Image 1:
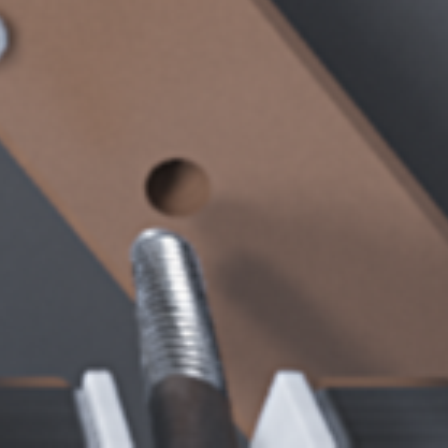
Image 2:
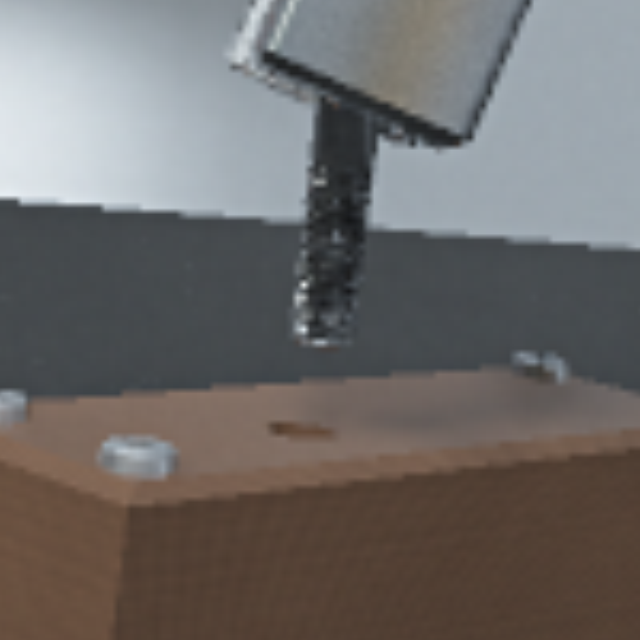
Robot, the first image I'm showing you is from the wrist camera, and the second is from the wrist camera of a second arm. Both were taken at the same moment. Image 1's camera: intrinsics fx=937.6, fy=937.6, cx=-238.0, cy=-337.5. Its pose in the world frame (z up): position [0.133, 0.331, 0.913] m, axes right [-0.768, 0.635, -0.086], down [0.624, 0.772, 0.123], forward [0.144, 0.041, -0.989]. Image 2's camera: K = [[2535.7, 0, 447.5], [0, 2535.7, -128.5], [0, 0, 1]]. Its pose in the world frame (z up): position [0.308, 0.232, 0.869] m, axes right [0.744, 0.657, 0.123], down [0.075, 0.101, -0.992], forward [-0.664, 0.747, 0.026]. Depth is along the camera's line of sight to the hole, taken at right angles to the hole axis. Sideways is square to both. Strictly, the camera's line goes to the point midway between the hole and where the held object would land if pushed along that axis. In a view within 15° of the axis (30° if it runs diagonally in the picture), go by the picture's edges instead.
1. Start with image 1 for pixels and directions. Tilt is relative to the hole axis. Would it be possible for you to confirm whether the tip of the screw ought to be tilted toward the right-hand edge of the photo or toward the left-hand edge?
It ought to be tilted toward the left-hand edge.
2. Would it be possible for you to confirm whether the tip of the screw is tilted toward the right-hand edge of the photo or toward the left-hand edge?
It is tilted toward the right-hand edge.
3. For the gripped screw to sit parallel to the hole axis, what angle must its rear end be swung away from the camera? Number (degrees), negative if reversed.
7
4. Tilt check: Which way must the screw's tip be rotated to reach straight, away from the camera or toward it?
The tip must be rotated 7° toward the camera.
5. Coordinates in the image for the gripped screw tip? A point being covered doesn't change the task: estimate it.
(164, 258)
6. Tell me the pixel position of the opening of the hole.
(177, 188)
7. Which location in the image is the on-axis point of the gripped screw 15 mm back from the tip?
(187, 394)
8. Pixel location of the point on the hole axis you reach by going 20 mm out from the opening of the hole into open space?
(265, 357)
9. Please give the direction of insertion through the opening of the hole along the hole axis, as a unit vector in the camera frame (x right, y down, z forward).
[0.09, -0.12, 0.99]
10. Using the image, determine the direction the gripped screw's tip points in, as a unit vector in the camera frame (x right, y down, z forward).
[0.29, -0.08, 0.95]
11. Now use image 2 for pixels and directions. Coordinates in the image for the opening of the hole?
(301, 431)
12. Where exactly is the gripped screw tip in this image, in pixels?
(322, 336)
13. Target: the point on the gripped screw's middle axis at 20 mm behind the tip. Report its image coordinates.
(346, 124)
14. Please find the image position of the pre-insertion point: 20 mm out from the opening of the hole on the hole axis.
(328, 214)
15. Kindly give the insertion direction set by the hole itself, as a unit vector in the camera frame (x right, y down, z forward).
[-0.12, 0.99, -0.03]
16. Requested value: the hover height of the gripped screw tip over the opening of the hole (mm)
10 mm
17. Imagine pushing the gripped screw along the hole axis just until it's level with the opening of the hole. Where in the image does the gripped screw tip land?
(308, 441)
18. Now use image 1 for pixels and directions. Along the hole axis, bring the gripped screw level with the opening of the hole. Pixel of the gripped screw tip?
(132, 187)
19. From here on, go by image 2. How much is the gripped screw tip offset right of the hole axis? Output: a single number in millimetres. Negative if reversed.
1
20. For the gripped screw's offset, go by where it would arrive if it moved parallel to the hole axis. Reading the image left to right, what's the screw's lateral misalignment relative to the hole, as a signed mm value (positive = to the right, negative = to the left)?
+1 mm
